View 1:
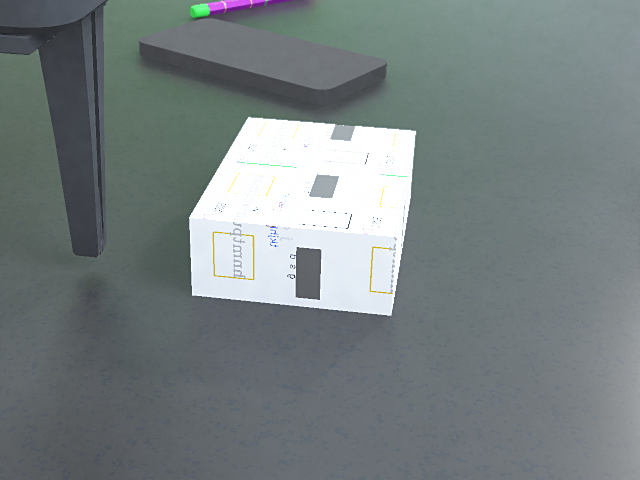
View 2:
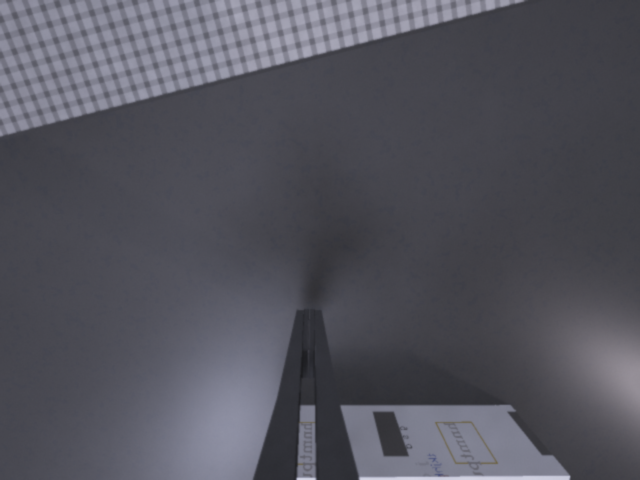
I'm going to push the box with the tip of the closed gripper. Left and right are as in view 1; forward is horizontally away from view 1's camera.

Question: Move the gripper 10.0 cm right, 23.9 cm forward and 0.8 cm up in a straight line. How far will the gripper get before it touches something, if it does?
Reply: All the way
